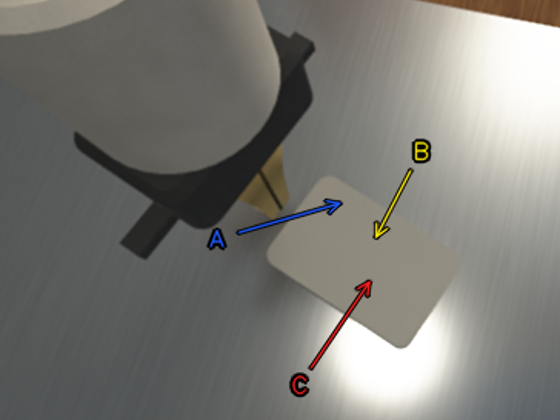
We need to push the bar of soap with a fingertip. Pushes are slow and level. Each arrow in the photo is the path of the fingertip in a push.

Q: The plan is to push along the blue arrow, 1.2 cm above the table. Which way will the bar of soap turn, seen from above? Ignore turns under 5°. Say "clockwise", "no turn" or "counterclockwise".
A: clockwise
